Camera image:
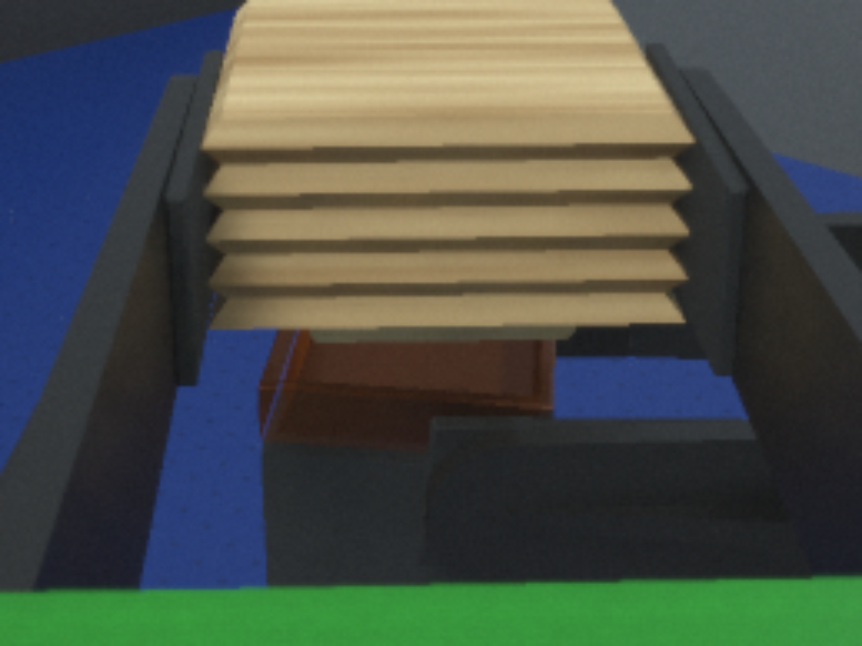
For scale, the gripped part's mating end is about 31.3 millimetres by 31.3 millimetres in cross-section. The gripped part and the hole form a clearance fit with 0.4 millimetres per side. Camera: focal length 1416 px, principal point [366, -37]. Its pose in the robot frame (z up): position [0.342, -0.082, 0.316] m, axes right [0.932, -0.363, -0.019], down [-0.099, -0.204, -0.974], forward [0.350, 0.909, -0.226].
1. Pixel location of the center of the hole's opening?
[418, 313]
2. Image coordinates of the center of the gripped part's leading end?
[435, 280]
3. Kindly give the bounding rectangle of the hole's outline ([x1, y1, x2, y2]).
[282, 248, 538, 391]
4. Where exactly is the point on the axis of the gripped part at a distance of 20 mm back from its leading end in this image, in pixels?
[435, 135]
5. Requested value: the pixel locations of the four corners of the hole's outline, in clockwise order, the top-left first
[323, 248], [538, 260], [532, 391], [282, 374]
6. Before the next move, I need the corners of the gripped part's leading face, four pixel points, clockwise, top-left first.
[322, 229], [536, 227], [567, 339], [316, 342]
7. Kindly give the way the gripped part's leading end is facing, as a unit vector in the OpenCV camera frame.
[0.01, 0.96, 0.27]
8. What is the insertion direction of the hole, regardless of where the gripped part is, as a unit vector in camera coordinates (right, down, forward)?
[0.02, 0.95, 0.32]
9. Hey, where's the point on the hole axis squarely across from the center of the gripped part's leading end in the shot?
[418, 235]
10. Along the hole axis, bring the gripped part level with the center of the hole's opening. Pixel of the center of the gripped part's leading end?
[435, 362]
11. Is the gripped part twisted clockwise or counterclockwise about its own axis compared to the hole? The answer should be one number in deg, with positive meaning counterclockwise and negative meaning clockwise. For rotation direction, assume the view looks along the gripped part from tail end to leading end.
8.4
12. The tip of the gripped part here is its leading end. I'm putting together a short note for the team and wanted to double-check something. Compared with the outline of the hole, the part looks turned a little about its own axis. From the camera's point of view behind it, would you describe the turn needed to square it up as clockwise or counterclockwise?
Clockwise
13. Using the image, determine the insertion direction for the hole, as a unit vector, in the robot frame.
[0.04, 0.09, -1.00]
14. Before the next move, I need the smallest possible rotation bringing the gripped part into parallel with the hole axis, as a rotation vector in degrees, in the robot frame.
[3, -2, 0]
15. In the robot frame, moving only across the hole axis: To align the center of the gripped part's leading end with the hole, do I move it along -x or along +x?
+x
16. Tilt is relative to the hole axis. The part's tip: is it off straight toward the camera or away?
Toward, by 3.2°.
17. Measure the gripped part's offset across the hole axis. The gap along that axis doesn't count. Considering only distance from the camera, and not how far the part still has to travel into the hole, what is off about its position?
It is too close to the camera
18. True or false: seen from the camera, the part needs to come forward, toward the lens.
False
